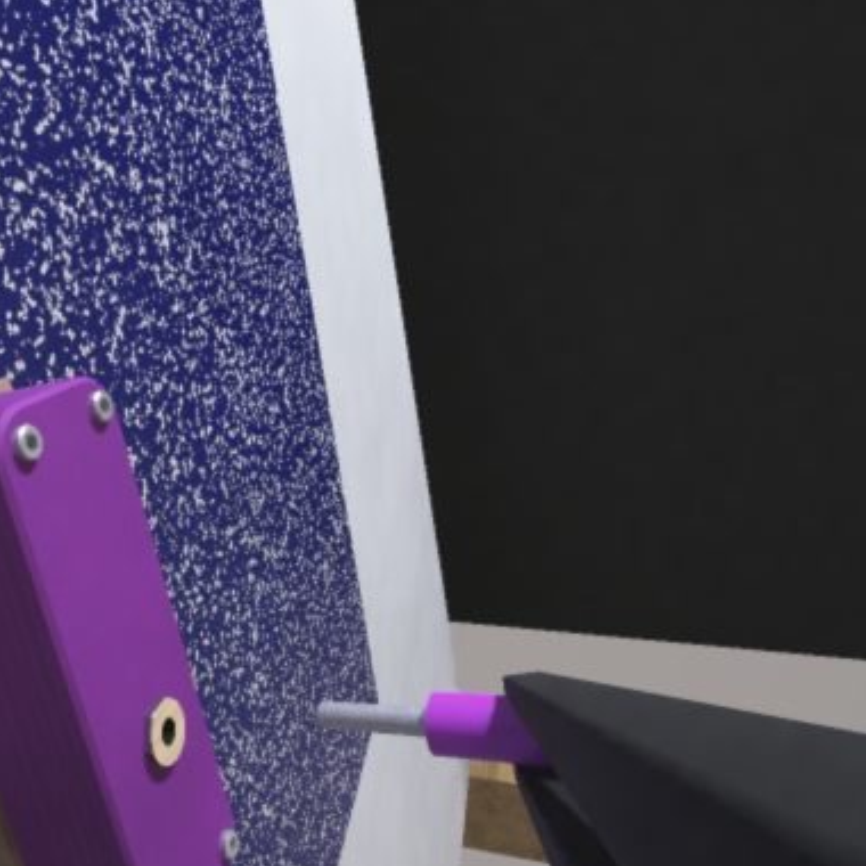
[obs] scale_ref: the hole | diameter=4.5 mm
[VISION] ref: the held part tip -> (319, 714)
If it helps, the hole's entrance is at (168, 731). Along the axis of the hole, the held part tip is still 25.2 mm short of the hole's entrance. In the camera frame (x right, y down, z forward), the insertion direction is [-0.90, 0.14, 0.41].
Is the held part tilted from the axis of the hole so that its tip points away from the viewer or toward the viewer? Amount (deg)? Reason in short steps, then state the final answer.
Tip at (319, 714)
20 mm back along its center line: (448, 724)
If it were straight, that would be at (451, 716)
The difference has a component of 2.3 px toward the viewer
At about 1.59 px/mm, that's 2.3 / 1.59 = 1.4 mm
Its back end leans asin(1.4 / 20) = 4° that way, so its tip points away from the viewer
=> 4° away
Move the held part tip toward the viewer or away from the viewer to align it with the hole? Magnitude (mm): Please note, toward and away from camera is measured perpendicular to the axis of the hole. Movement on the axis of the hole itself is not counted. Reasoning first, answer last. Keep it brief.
Tip at (319, 714), hole at (168, 731)
Gap along the axis ≈ 25.2 mm
Pushed straight in, it lands at (177, 712)
Its miss has a component of 8.2 px away from the viewer
Scale that way ≈ 3.15 px/mm
Offset = 8.2 / 3.15 = 2.6 mm
=> 2.6 mm toward
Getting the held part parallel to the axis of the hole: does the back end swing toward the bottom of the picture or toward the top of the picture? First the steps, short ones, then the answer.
Tip at (319, 714)
20 mm back along its center line: (448, 724)
If it were straight, that would be at (451, 716)
The difference has a component of 8.4 px toward the bottom of the picture
At about 7.54 px/mm, that's 8.4 / 7.54 = 1.1 mm
Its back end leans asin(1.1 / 20) = 3° that way, so its tip points toward the top of the picture
=> Up
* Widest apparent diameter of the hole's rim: 30 px
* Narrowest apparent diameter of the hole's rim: 15 px
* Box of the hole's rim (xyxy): [161, 717, 175, 746]
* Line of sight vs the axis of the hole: 59°
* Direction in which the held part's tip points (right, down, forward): [-0.86, 0.11, 0.49]
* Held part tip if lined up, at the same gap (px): (313, 735)
